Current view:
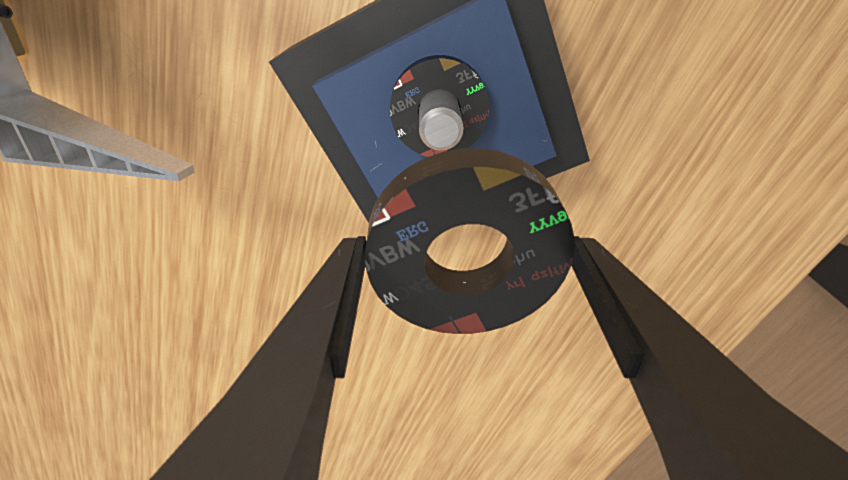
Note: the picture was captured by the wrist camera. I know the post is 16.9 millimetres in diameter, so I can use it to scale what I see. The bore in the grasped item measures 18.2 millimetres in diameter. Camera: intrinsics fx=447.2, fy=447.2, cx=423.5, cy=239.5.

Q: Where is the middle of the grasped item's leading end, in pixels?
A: [465, 238]

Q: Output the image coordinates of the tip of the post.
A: [441, 131]

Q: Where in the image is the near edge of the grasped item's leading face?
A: [455, 148]

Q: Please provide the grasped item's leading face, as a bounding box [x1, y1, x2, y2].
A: [368, 147, 562, 308]

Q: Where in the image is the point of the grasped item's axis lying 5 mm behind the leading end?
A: [467, 251]

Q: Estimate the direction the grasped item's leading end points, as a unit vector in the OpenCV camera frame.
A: [-0.03, -0.58, 0.82]

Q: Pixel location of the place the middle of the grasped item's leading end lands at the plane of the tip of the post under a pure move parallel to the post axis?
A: [448, 120]

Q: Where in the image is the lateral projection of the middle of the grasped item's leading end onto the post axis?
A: [453, 254]

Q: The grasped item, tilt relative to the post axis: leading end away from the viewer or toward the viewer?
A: toward

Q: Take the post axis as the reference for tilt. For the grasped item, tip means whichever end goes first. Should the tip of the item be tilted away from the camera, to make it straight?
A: Yes

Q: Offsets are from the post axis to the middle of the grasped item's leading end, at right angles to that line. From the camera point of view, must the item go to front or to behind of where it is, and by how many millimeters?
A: To behind, 3.9 mm
